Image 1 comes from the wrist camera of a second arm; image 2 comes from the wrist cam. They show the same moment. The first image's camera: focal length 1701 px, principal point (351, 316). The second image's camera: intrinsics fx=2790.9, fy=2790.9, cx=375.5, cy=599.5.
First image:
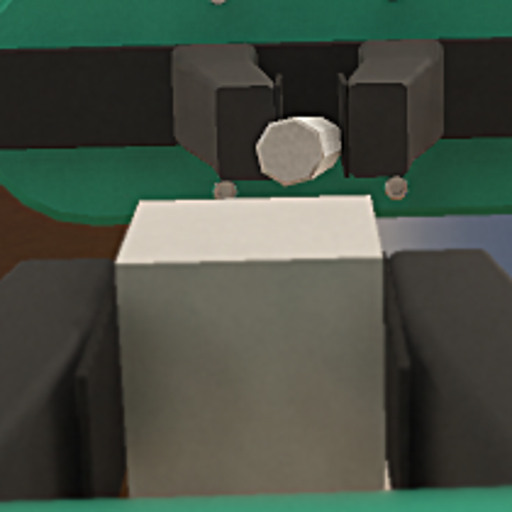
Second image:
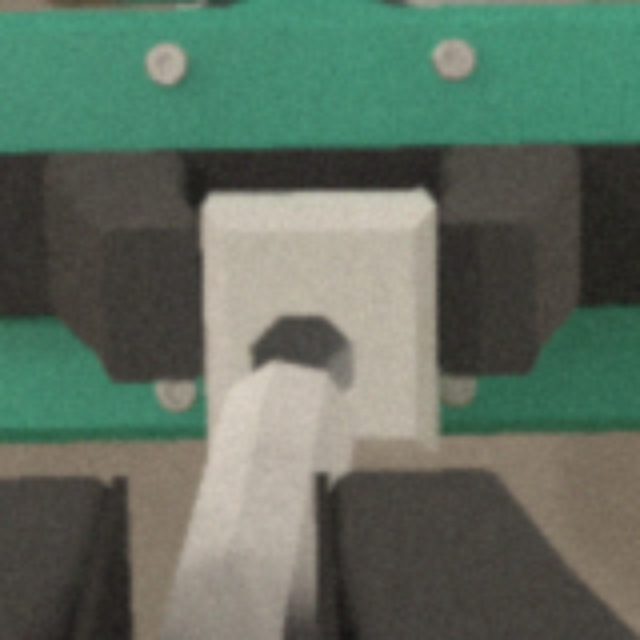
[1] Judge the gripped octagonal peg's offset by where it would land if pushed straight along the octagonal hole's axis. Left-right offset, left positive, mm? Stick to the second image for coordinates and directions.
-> 1.0 mm
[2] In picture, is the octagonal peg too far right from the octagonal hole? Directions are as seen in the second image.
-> No
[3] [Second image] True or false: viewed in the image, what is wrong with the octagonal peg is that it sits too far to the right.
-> False
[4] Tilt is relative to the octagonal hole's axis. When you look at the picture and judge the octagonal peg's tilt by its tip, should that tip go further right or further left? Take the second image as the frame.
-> The tip should go further left.
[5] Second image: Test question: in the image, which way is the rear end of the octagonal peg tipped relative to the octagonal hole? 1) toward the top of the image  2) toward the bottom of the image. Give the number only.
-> 2
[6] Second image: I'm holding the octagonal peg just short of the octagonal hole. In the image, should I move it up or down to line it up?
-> down
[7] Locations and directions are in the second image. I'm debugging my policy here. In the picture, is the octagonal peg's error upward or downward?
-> Upward
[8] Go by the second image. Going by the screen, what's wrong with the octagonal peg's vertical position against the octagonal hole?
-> It's high
